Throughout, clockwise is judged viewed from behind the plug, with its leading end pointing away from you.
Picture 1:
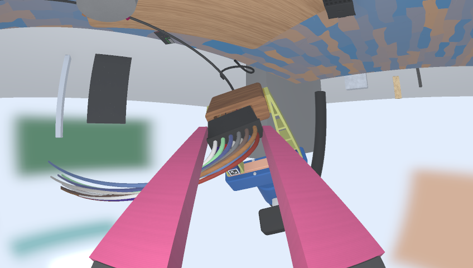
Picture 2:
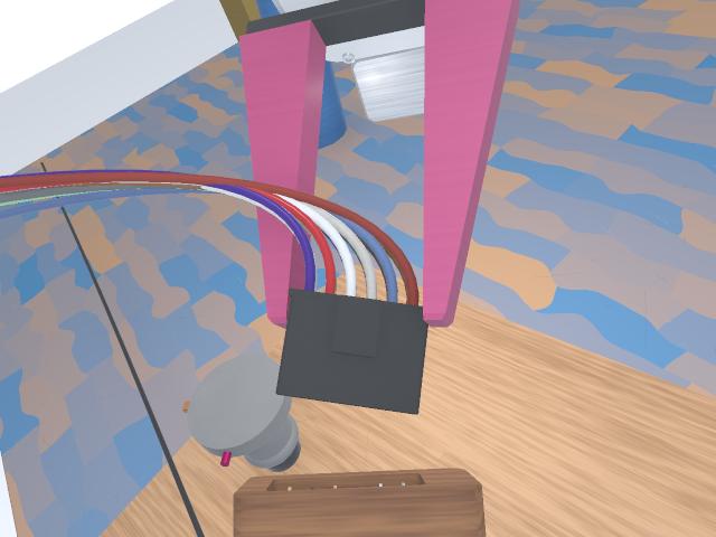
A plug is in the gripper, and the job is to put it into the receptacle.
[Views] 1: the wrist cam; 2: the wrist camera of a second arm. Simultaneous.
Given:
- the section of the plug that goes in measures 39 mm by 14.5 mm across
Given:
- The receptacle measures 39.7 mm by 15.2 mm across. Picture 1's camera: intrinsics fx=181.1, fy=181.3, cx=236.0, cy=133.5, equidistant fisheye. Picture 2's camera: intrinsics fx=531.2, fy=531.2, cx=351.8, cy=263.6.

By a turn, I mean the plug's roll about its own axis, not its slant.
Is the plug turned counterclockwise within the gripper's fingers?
Yes
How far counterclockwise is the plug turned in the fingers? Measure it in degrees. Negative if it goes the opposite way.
19
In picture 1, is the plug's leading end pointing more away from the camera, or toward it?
Away
